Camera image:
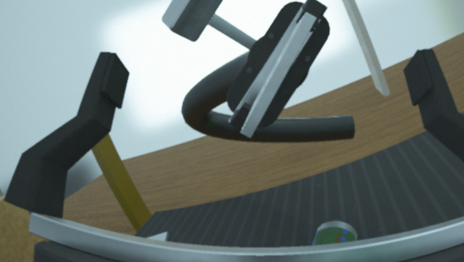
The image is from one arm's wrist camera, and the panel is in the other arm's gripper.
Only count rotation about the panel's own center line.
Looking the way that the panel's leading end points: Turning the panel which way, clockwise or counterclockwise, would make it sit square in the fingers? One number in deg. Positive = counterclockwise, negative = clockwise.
4
